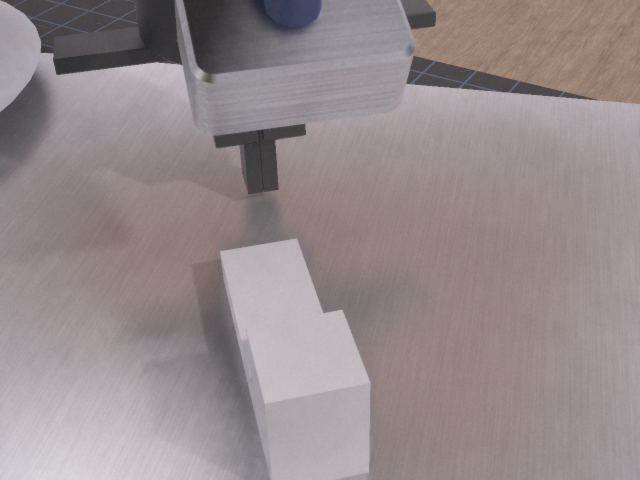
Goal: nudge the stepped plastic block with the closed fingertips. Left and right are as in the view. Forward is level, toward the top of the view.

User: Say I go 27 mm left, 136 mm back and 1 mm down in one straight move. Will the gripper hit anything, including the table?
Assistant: Yes
